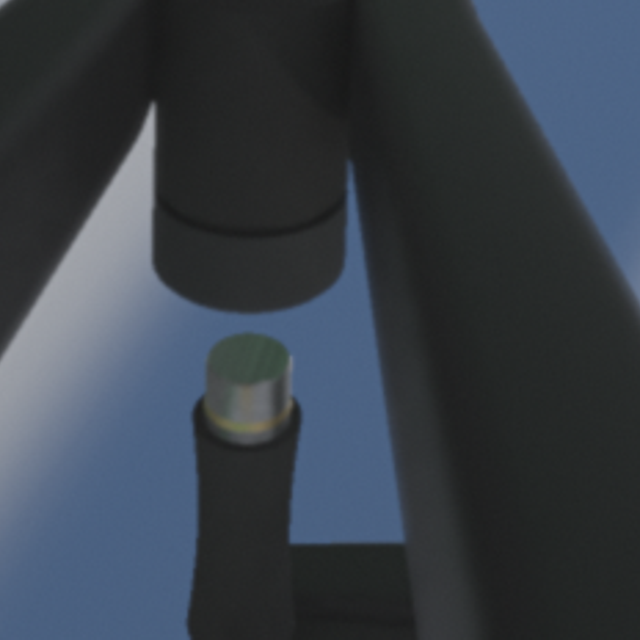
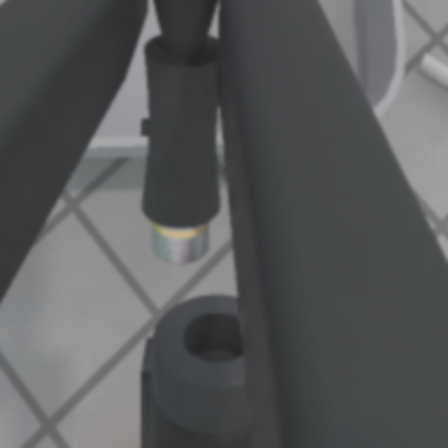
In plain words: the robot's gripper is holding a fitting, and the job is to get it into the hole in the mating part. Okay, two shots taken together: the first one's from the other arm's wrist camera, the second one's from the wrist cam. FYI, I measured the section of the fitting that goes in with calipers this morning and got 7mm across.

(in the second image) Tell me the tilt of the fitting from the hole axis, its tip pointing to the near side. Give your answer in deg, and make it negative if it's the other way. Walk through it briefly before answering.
If it were straight, the fitting would be seen about 55° from end-on
It's seen about 55° from end-on
Its tail end leans 55 - 55 = 0°
Answer: 0
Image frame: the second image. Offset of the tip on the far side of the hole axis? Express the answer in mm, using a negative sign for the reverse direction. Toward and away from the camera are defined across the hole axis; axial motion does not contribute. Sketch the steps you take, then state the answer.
The second image: tip at [180, 245], hole at [217, 335]
The first image: tip at [249, 357], hole at [248, 260]
Let g be the gap along the axis, d the offset away from the second image's camera, and s the offset to the right in the second image
s ≈ -4.5 mm
In the second image it looks 9.0 mm out along the axis: 0.78 g + 0.62 d + 0.01 s = 9.0
In the first image it looks 0.3 mm across the axis (right is positive): -0.99 d - 0.16 s = 0.3
Solving: g = 11.3 mm, d = 0.4 mm
Answer: 0.4
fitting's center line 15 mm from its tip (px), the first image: [243, 523]
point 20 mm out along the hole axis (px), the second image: [221, 177]
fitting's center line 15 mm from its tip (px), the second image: [182, 123]
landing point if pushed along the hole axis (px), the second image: [178, 332]
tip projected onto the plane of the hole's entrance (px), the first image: [253, 229]
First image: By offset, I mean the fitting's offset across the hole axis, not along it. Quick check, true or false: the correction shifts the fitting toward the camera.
True
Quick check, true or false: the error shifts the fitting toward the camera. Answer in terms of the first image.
False
